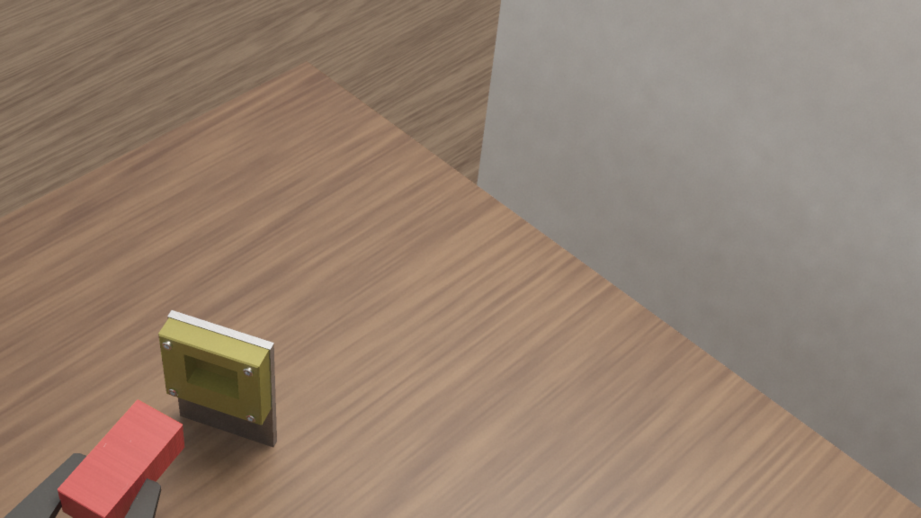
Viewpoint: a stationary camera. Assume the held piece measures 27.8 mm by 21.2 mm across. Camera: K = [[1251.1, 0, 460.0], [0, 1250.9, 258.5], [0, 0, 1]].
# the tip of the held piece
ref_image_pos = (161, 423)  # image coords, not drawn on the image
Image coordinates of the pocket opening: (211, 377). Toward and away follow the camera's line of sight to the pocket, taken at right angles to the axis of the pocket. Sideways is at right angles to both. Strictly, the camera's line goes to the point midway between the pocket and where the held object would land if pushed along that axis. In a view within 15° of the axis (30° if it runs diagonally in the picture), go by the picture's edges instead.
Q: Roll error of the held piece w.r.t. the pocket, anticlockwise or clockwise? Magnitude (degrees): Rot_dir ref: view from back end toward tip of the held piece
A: 3 degrees clockwise

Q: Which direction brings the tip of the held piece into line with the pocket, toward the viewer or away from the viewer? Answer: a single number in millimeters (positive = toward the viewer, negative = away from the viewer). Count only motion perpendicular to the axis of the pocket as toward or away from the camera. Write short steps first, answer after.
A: Tip at (161, 423), pocket at (211, 377)
Gap along the axis ≈ 34.8 mm
Pushed straight in, it lands at (193, 373)
Its miss has a component of 6.1 px away from the viewer
Scale that way ≈ 1.03 px/mm
Offset = 6.1 / 1.03 = 5.9 mm
Final answer: 5.9

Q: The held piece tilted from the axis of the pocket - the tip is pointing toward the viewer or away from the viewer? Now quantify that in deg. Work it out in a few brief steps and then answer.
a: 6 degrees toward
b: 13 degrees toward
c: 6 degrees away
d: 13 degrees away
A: If it were straight, the held piece would be seen about 60° from end-on
It's seen about 66° from end-on
Its back end leans 66 - 60 = 6° away from the viewer, so its tip points toward the viewer
Final answer: a

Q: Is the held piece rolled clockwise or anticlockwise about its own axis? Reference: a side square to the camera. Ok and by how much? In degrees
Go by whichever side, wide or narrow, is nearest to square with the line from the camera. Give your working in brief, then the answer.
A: Across its tip, its midline runs from (140, 411) to (183, 435)
Square to the camera, that would run from (141, 406) to (182, 439)
So it's rolled about 23° anticlockwise
Final answer: 23 degrees anticlockwise

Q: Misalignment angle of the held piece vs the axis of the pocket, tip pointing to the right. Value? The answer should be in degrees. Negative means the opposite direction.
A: 8

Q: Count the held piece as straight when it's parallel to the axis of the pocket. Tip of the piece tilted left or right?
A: Right
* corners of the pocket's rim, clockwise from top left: (183, 354), (237, 371), (239, 399), (187, 382)
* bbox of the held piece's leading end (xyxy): [138, 399, 184, 445]
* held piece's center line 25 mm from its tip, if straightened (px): (137, 461)
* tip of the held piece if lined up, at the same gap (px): (180, 427)
